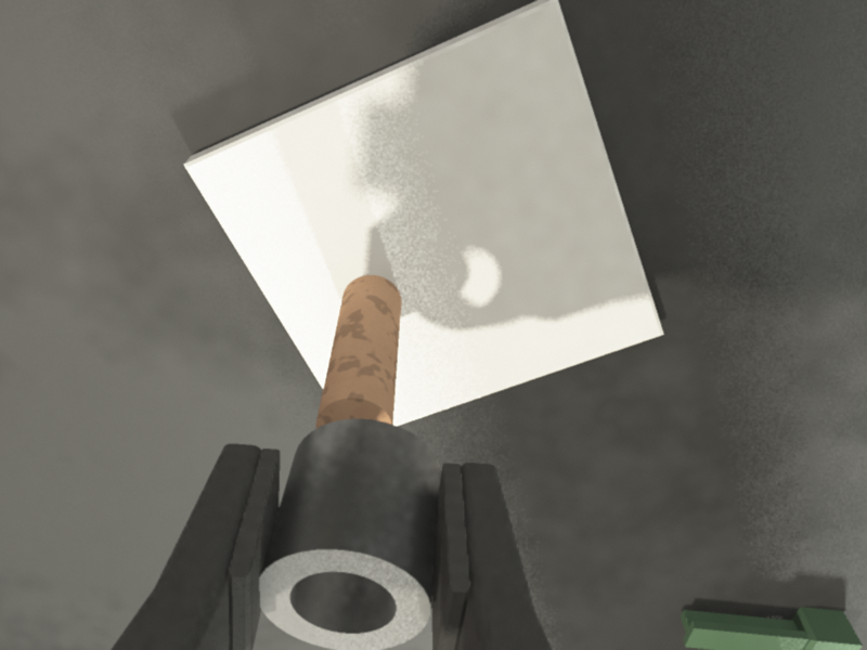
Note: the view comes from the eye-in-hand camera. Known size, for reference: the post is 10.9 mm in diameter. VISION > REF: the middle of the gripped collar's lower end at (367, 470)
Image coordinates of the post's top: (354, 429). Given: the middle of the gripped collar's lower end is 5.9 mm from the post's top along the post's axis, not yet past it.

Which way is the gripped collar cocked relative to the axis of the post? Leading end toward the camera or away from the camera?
toward
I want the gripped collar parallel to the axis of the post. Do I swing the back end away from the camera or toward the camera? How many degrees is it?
toward, 6°
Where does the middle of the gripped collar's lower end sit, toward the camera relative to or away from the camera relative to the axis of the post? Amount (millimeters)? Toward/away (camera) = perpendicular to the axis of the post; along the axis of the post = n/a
away, 2.1 mm
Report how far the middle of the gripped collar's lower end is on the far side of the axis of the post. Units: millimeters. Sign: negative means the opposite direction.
2.1
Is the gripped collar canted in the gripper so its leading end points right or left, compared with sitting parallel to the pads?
right
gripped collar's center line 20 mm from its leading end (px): (343, 602)
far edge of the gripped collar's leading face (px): (361, 517)
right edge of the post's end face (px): (392, 433)
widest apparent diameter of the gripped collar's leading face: 147 px
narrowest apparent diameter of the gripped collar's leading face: 99 px
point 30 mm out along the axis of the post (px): (329, 607)
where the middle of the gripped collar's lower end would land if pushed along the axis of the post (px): (370, 442)
